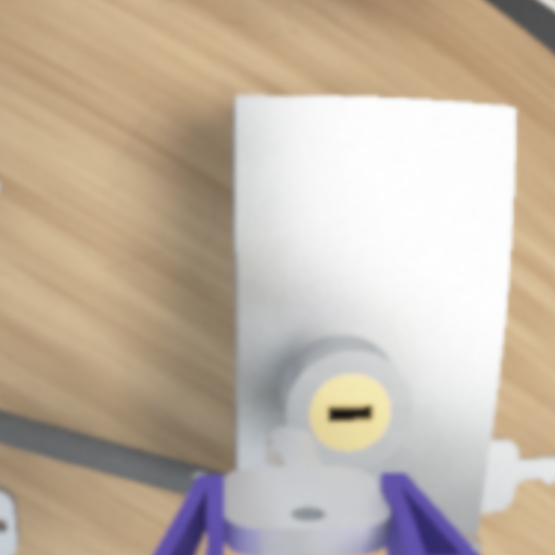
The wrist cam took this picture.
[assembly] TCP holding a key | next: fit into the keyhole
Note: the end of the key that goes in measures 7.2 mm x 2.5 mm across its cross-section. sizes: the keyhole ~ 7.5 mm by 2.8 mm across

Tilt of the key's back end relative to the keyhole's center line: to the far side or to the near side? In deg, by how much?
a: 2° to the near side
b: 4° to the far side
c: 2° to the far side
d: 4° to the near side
d

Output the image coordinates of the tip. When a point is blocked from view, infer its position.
[284, 434]

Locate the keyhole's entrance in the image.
[350, 413]

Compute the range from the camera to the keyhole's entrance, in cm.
12.2 cm

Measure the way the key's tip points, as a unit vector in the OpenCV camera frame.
[-0.02, -0.26, 0.96]

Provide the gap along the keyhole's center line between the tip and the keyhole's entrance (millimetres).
4.6 mm

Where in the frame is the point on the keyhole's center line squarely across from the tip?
[354, 423]

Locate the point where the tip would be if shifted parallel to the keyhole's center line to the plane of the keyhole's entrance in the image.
[282, 424]
